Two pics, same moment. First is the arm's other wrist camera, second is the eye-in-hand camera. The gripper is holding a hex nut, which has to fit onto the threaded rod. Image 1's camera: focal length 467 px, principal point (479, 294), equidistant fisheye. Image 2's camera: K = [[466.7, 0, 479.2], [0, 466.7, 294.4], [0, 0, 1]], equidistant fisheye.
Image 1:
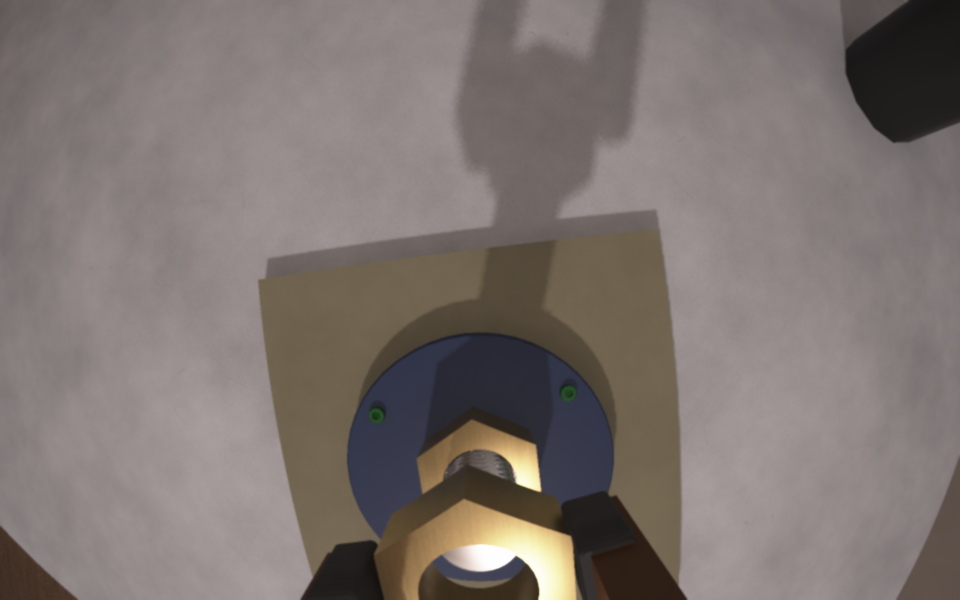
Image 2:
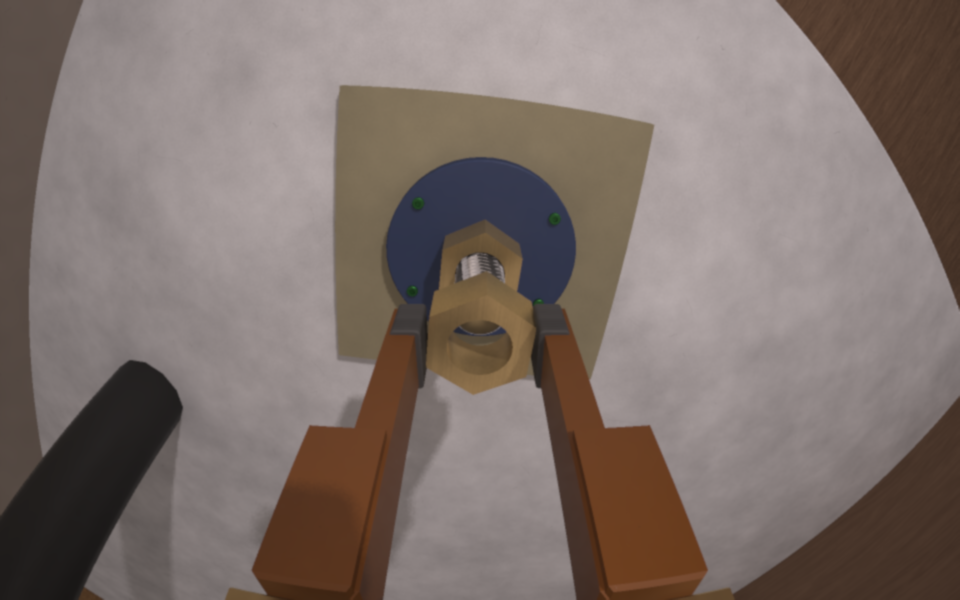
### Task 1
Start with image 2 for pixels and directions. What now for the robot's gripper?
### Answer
It's lined up and straight, so slide it straight on.
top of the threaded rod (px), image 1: (479, 535)
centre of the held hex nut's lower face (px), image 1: (479, 547)
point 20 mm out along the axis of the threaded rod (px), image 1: (478, 577)
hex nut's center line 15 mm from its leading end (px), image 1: (479, 581)
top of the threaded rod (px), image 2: (480, 312)
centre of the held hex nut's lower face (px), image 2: (479, 320)
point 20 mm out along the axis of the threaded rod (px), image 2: (480, 338)
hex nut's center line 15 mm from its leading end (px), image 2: (479, 340)
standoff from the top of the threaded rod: 6.6 mm
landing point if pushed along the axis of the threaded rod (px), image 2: (479, 312)
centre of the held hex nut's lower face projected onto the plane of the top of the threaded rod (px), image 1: (479, 535)
